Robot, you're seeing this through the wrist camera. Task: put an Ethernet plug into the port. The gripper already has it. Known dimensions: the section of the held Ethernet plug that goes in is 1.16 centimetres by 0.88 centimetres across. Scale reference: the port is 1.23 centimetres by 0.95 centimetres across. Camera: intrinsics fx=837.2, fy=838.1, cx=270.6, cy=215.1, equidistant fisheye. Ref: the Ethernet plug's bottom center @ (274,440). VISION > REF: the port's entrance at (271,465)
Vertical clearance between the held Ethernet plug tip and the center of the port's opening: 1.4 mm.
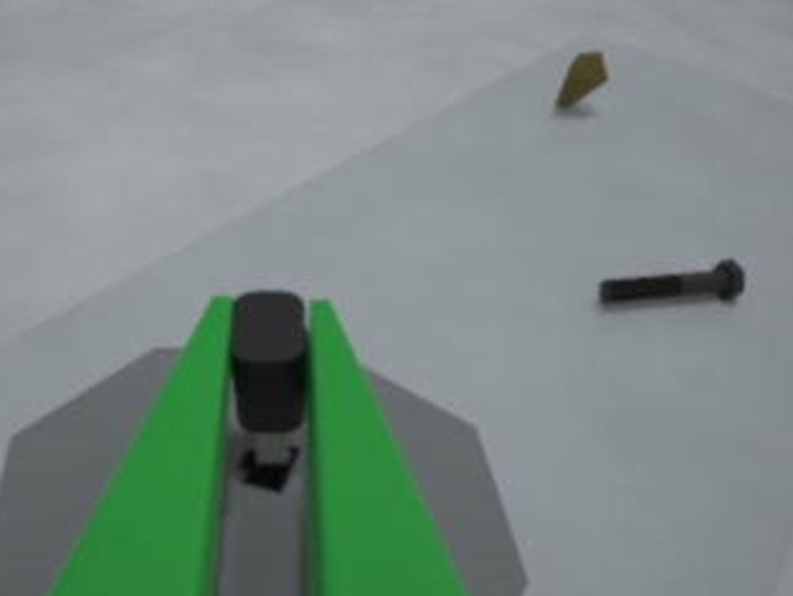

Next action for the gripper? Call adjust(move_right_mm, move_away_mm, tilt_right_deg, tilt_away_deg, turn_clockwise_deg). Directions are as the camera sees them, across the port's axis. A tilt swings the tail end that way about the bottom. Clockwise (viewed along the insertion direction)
adjust(-0.3, -5.9, 3, 11, 17)
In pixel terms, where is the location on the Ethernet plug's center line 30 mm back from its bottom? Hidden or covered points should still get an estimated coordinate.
(269,353)
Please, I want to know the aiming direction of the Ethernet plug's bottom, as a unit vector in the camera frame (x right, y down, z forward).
[0.03, 0.75, 0.67]
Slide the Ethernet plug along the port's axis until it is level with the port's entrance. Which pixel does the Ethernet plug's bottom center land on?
(273,445)
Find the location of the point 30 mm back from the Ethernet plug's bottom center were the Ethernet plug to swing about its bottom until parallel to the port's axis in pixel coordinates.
(279,332)
